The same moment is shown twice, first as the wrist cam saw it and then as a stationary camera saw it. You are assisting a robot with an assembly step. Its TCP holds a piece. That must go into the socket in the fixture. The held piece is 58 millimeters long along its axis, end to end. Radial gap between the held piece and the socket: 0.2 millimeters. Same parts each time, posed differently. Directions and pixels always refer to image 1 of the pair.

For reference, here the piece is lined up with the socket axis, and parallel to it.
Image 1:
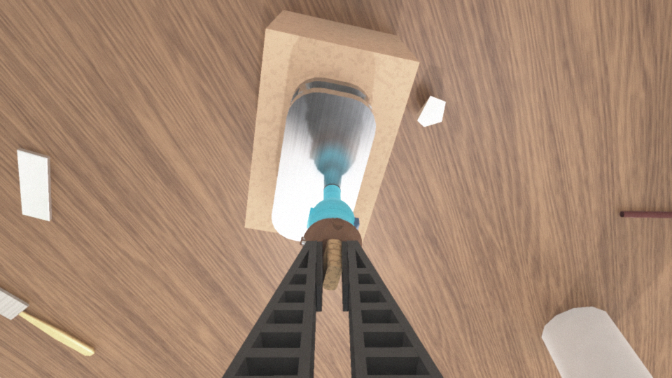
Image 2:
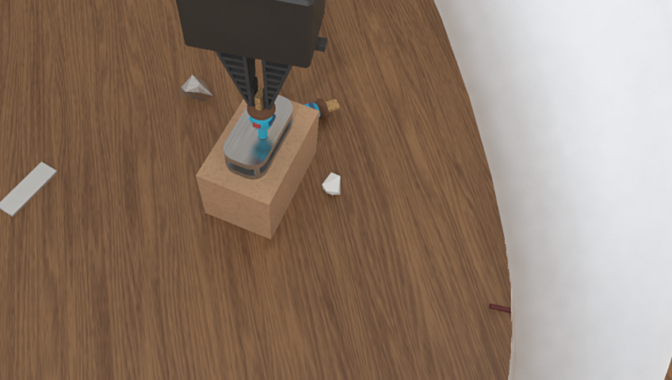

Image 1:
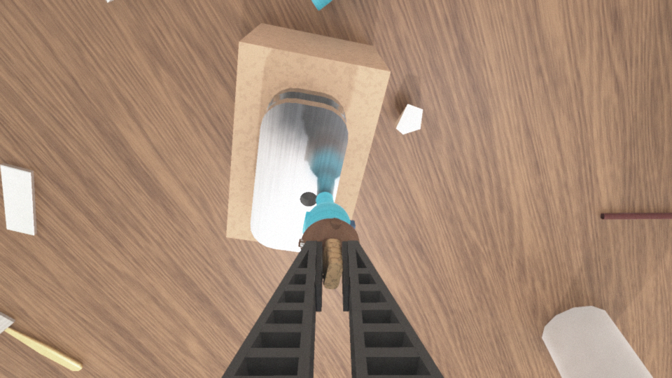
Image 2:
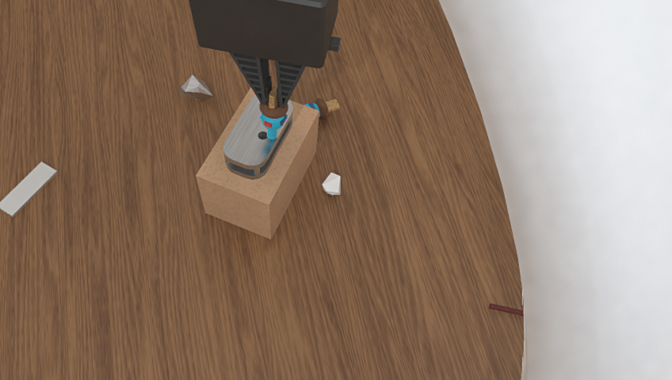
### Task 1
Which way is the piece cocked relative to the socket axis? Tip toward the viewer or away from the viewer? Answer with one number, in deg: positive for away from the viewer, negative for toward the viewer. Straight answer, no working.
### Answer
4
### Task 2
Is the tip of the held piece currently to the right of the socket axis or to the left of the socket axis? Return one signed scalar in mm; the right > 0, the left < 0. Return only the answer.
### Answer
7.8
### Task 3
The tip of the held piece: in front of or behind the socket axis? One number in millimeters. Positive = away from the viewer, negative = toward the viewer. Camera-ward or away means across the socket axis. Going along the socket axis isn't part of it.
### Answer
-1.0
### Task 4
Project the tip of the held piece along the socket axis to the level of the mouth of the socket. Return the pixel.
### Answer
[324, 197]
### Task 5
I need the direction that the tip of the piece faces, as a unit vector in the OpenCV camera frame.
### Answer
[-0.07, -0.45, 0.89]

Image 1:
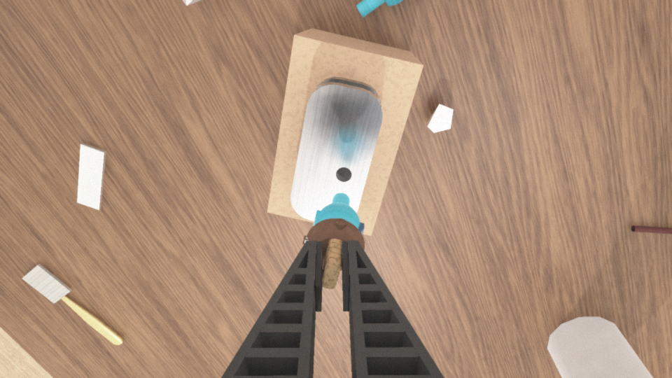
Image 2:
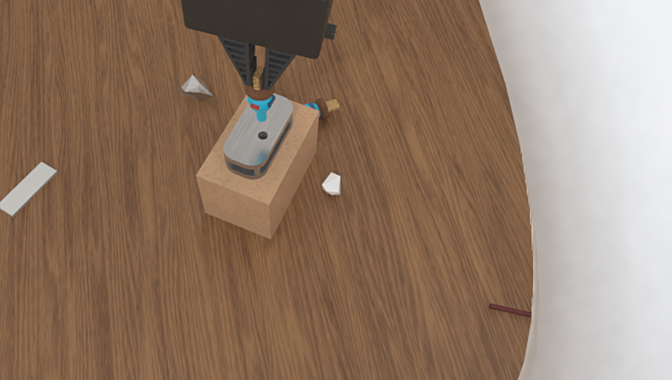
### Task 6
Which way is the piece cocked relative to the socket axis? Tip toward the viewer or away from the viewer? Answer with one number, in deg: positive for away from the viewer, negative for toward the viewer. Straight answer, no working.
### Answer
0
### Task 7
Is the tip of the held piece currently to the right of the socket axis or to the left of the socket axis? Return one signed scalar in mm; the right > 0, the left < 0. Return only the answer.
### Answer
0.6
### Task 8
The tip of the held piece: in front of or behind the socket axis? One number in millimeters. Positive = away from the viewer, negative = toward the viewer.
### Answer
1.5
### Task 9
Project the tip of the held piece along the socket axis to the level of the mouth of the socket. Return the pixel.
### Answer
[344, 177]
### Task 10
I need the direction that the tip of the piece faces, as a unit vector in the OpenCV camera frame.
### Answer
[0.08, -0.44, 0.90]

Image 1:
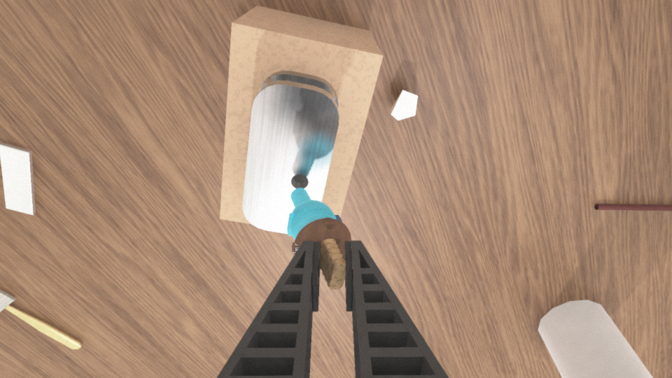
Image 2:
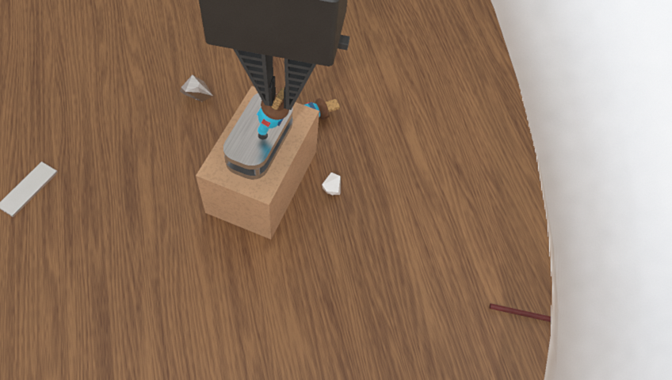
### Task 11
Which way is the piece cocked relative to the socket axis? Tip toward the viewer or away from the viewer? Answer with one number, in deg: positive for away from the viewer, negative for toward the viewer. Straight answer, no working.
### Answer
4
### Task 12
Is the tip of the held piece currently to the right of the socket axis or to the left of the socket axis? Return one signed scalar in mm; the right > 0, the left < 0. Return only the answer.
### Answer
0.4
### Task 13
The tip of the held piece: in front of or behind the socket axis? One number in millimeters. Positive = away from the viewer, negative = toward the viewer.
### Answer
1.8
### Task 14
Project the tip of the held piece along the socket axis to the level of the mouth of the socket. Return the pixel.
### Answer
[300, 185]
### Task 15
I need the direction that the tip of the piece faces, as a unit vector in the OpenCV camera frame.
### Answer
[-0.32, -0.49, 0.81]
